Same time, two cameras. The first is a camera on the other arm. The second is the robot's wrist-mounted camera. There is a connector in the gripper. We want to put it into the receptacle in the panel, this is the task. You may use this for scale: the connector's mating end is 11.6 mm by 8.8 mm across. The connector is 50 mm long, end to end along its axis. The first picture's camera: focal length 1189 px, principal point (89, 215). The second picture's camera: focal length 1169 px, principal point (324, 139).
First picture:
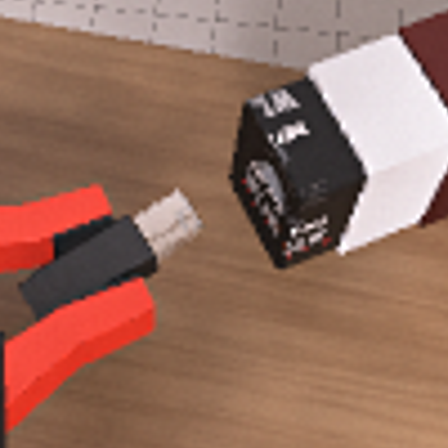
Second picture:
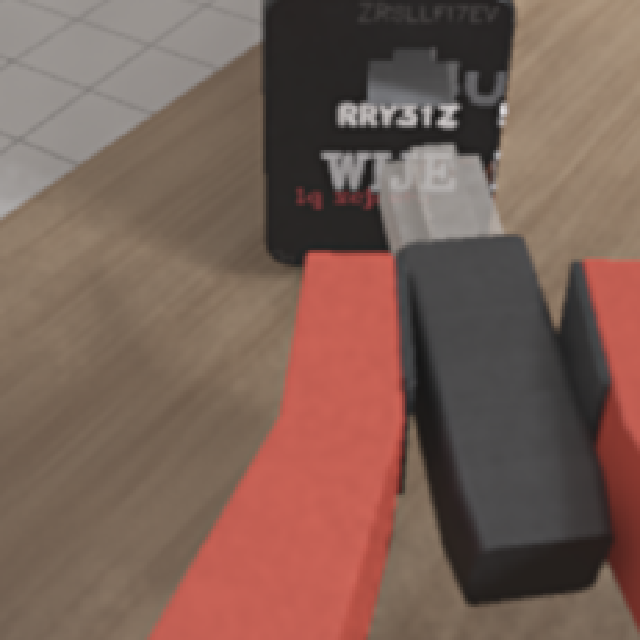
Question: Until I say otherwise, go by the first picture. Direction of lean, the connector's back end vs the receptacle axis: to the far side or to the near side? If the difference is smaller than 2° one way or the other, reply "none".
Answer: far side

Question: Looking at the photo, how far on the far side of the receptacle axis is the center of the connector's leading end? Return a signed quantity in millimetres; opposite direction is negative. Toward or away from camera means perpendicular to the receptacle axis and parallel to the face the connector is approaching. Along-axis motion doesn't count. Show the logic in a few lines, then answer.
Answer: The first picture: tip at (192, 211), receptacle at (272, 183)
The second picture: tip at (427, 176), receptacle at (412, 84)
Let g be the gap along the axis, d the offset away from the first picture's camera, and s the offset downward in the first picture
s ≈ -0.9 mm
In the first picture it looks 22.2 mm out along the axis: 0.95 g + 0.3 d = 22.2
In the second picture it looks 0.4 mm across the axis (right is positive): -0.54 d + 0.84 s = 0.4
Solving: g = 24.0 mm, d = -2.1 mm
Answer: -2.1

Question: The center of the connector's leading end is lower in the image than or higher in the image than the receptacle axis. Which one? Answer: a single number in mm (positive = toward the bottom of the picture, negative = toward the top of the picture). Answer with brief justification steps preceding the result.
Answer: Tip at (192, 211), receptacle at (272, 183)
Gap along the axis ≈ 24.0 mm
Pushed straight in, it lands at (273, 179)
Its miss has a component of 3.3 px toward the top of the picture
Scale that way ≈ 3.71 px/mm
Offset = 3.3 / 3.71 = 0.9 mm
Answer: -0.9

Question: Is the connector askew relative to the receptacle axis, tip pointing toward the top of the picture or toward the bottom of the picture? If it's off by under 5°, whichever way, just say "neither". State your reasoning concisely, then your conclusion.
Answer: Tip at (192, 211)
30 mm back along its center line: (96, 271)
If it were straight, that would be at (87, 252)
The difference has a component of 21.1 px toward the bottom of the picture
At about 3.81 px/mm, that's 21.1 / 3.81 = 5.5 mm
Its back end leans asin(5.5 / 30) = 11° that way, so its tip points toward the top of the picture
Answer: up

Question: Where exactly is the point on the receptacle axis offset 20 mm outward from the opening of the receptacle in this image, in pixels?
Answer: (205, 209)

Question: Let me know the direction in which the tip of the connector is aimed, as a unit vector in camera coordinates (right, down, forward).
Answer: [0.85, -0.53, 0.07]

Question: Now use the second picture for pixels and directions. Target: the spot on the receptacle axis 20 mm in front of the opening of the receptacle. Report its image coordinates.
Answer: (423, 171)

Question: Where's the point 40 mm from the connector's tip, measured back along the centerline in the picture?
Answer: (511, 475)

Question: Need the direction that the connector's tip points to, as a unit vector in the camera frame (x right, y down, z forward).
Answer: [-0.14, -0.70, 0.70]

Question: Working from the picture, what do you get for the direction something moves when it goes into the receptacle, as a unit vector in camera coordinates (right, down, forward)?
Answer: [-0.01, -0.58, 0.81]

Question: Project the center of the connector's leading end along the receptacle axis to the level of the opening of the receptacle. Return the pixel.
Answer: (413, 69)
